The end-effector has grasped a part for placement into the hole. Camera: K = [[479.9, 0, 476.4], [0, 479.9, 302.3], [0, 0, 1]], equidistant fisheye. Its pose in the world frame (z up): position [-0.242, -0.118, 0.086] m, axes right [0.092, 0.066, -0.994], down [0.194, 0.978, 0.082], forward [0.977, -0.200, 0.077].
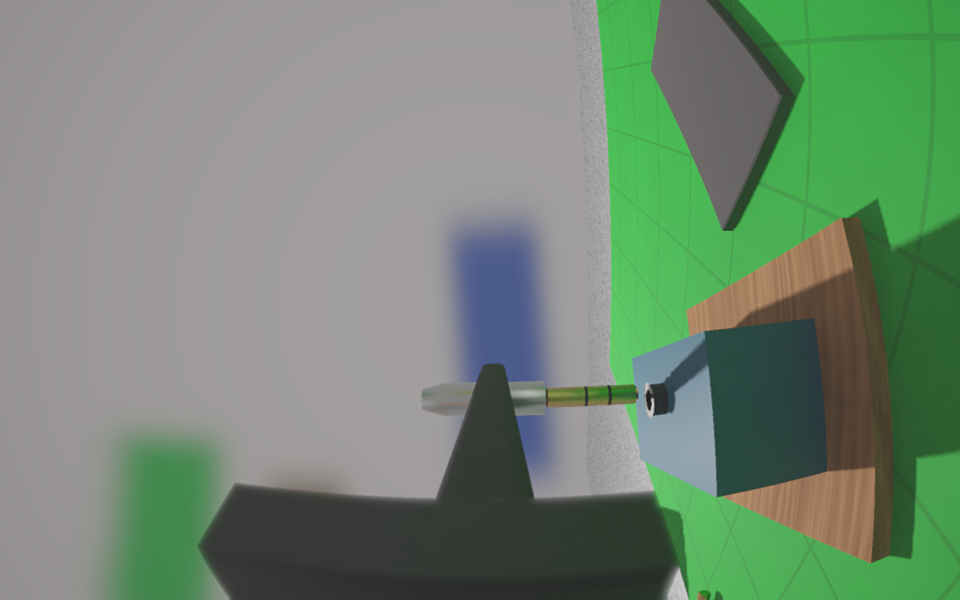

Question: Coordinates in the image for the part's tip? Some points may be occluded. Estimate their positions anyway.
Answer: (636, 393)
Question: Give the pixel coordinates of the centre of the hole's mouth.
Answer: (648, 400)
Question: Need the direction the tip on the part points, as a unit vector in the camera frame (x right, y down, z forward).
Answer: [1.00, -0.02, -0.06]
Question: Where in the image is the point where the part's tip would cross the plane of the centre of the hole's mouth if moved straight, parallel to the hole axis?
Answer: (647, 392)
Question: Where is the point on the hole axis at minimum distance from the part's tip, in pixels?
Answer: (638, 401)
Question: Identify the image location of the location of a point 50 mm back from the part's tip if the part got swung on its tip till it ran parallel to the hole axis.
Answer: (481, 407)
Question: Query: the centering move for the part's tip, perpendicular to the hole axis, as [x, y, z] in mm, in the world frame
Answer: [-1.5, 2.6, 0.0]
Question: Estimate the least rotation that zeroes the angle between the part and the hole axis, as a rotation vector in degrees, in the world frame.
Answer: [-3, 2, 0]
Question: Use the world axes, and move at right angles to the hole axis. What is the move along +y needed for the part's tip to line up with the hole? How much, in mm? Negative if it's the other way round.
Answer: 2.6
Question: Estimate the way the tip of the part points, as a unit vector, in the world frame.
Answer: [0.03, 0.05, -1.00]
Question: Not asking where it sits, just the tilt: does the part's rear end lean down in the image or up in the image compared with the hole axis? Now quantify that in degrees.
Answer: up, 3.0°
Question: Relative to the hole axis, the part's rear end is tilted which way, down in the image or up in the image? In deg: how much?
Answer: up, 3.0°
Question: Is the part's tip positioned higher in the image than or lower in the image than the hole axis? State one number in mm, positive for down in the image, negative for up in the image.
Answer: -2.6
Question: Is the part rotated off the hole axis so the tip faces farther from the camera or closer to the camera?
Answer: farther
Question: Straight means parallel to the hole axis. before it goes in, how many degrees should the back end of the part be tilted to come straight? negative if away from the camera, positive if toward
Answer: -1.9°
